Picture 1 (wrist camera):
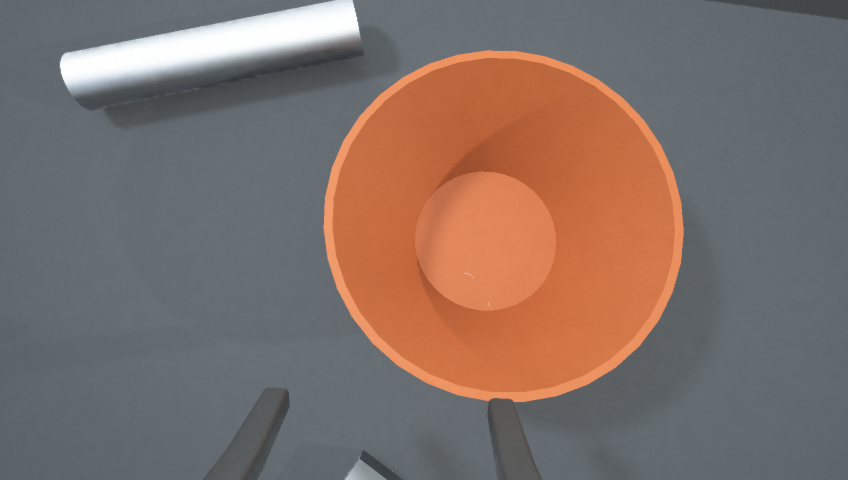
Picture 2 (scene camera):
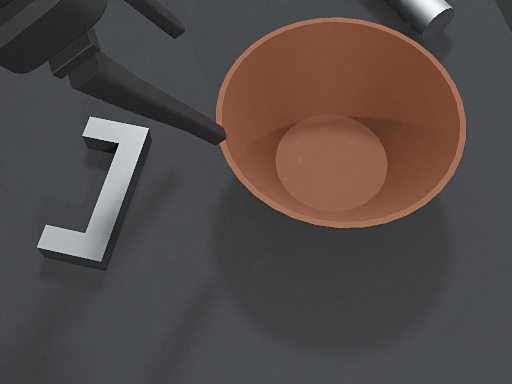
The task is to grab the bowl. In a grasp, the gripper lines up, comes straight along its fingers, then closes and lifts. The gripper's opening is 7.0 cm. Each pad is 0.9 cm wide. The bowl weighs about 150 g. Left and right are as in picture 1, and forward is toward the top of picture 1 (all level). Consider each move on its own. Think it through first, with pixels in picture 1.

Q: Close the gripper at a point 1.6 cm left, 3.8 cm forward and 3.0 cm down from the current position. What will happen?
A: Open fingertips: (274, 296) and (437, 303)
Their height above the table: 4.1 cm
Way in: clear.
The fingers overlap it by 2.2 cm from their tips.
Width at the pads: 1.6 cm
Once gripped, the pads press on it about 25° from head-on.
Weight: about 150 g
Center of mass: (491, 230)
That's more twist than the pads can resist.
Answer: It swings in the fingers, since they grip too far from its center of mass.

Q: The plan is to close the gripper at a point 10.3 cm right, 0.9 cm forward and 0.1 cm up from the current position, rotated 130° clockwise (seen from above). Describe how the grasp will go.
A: Open fingertips: (618, 453) and (738, 303)
Their height above the table: 7.2 cm
Way in: clear.
Between the pads: nothing. They close 2.3 cm to the side of it.
Answer: The fingers miss it, and close on air.

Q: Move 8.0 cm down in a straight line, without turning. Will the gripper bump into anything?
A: Path of the gripper's tip: (388, 403) to (398, 380)
Height above the table: 7.2 cm to -0.8 cm
After 1.5 cm, a finger hits the bowl at (506, 399).
Answer: Yes.
